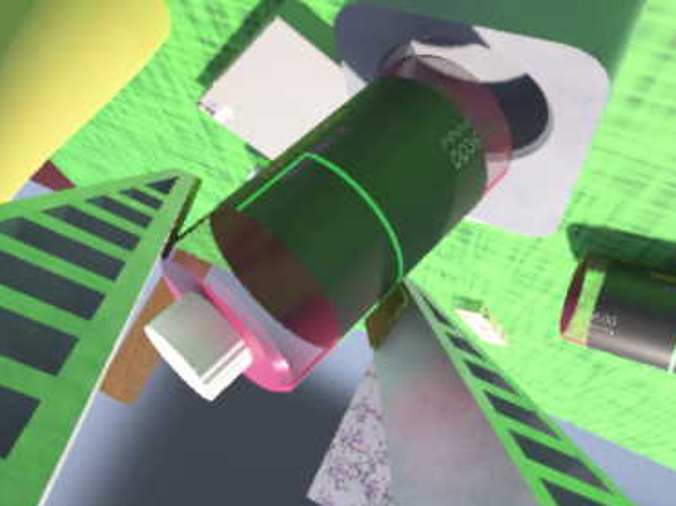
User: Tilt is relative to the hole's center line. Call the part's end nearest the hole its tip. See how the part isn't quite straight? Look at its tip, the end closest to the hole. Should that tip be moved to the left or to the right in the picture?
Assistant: Left

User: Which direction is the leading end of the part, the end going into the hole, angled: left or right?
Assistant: right

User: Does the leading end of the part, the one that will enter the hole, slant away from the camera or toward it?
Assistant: away

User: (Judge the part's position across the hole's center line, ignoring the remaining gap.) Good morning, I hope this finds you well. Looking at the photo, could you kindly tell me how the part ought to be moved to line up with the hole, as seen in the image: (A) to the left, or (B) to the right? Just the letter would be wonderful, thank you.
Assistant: B

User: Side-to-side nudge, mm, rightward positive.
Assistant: 1.1 mm
